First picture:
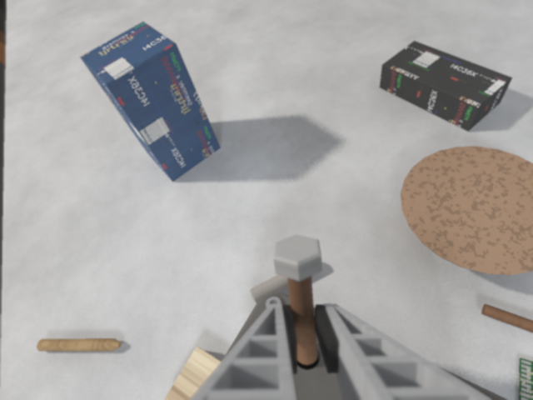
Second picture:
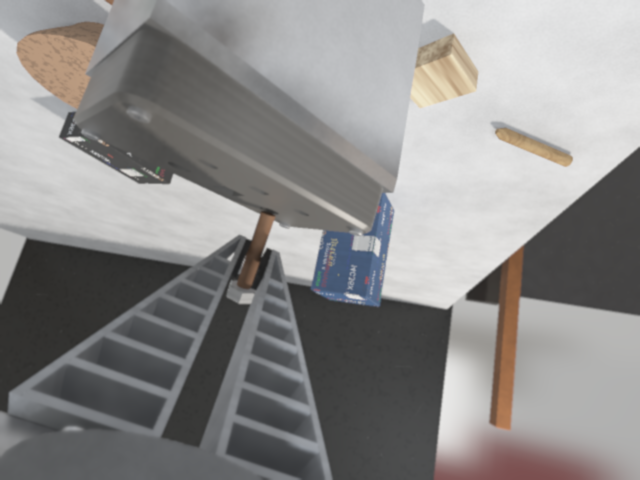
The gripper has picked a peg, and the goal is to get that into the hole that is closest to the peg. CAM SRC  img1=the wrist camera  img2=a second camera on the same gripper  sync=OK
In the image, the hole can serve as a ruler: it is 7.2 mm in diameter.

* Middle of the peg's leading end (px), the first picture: (306, 355)
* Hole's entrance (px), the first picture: (306, 355)
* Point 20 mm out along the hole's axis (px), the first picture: (304, 327)
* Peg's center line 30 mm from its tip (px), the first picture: (298, 264)
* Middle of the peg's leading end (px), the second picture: (268, 213)
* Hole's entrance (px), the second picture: (269, 210)
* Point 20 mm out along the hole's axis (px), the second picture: (252, 262)
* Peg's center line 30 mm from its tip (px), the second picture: (243, 286)
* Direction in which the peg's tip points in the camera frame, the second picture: [0.35, -0.91, -0.23]
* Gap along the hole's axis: 1.2 mm
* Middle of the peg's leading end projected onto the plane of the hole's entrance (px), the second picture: (269, 210)
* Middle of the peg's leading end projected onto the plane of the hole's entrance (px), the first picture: (306, 356)
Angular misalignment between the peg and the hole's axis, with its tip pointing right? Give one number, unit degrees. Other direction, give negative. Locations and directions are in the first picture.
+1
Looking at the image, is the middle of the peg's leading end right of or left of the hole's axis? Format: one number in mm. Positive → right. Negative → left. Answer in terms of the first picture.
0.0
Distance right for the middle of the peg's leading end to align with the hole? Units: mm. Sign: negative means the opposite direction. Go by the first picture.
0.0
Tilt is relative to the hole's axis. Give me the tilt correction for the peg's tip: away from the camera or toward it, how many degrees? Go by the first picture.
Away from the camera, 22°
